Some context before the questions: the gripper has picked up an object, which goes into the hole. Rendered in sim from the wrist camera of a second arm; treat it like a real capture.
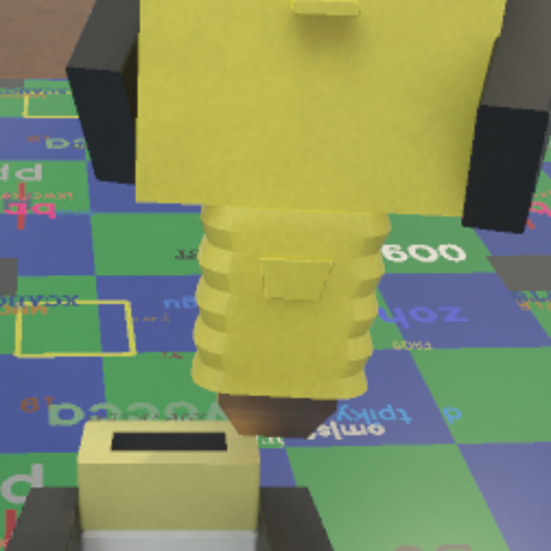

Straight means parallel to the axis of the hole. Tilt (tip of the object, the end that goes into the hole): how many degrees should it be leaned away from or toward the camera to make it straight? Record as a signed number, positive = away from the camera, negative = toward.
-5°
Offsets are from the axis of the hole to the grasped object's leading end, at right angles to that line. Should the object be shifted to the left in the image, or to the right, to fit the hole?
It should be shifted to the left.
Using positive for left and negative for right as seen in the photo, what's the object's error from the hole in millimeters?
-12.5 mm
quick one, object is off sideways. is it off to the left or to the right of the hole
to the right
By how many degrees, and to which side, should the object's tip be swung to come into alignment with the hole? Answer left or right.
3 degrees, right
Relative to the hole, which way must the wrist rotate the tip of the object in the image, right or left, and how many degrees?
Right, 3 degrees
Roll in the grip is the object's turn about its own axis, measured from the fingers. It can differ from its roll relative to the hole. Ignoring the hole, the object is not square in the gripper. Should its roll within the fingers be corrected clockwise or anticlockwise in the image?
Clockwise
